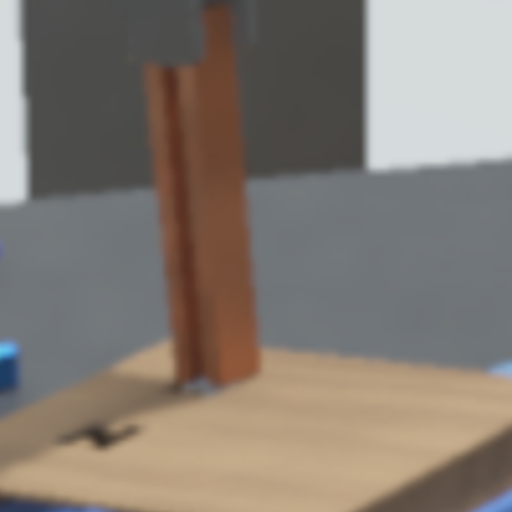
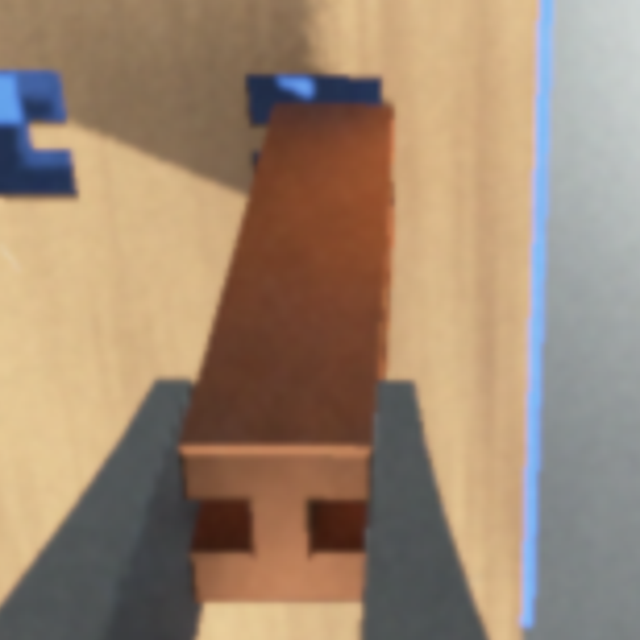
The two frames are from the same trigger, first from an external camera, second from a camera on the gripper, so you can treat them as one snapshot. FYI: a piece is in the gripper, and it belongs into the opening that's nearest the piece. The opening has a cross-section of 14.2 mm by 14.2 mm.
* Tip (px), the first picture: (218, 378)
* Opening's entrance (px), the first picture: (205, 383)
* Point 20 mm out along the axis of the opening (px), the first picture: (194, 285)
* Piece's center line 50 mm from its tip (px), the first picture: (195, 123)
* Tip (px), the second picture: (336, 160)
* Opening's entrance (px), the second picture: (316, 141)
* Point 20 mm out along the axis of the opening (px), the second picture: (292, 214)
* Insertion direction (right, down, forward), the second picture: [0.02, -0.56, 0.83]
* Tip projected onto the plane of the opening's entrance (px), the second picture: (337, 158)
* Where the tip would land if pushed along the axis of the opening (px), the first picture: (219, 381)
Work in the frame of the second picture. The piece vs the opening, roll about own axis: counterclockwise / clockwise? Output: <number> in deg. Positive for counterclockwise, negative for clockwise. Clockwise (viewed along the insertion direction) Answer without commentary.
-1
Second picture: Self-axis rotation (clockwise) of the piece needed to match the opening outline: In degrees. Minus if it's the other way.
-1
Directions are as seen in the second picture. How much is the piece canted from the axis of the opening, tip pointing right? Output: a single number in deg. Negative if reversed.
-3
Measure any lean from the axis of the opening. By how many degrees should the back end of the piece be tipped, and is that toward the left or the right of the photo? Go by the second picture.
3°, toward the left.
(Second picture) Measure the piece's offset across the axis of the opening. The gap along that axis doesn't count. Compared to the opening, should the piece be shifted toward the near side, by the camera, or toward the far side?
Toward the near side, 1 mm.
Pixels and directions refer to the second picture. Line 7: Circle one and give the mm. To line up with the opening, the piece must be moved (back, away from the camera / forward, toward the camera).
Forward, toward the camera, 1 mm
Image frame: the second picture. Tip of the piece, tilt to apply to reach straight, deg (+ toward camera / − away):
2°
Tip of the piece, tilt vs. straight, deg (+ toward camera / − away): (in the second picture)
-2°
